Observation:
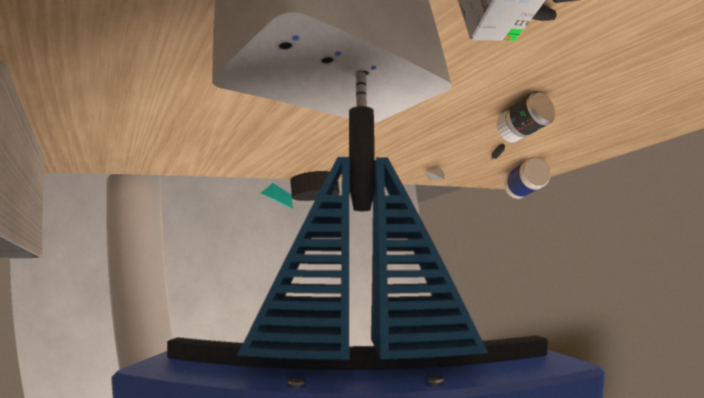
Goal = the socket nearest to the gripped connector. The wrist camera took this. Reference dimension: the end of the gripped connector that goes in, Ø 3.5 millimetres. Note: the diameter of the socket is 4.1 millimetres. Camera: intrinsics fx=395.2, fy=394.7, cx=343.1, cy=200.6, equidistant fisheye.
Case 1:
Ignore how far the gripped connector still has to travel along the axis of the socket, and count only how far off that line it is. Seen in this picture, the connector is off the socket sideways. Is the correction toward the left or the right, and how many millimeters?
Toward the right, 0.6 mm
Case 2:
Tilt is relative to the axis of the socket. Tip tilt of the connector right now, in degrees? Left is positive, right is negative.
-7°
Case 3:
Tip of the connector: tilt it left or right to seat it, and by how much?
Left by 7°
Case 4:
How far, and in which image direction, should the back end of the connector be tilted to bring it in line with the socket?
7° to the right
